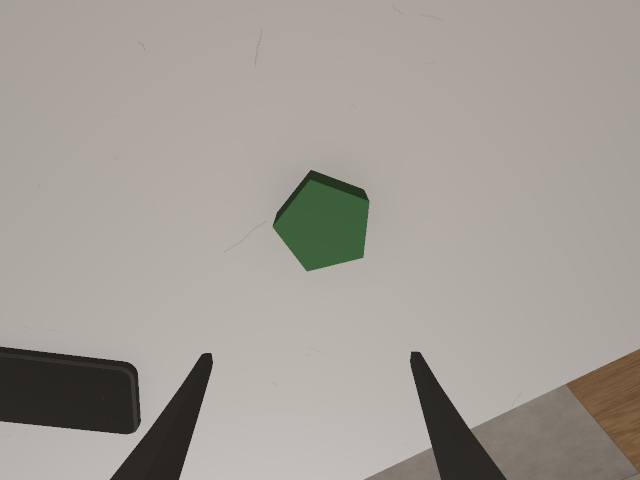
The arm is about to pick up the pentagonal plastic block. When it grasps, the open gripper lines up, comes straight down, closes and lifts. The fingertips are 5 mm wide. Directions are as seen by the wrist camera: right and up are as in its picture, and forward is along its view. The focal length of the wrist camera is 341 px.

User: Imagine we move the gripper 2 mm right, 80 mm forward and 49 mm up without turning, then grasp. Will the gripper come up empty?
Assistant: No.
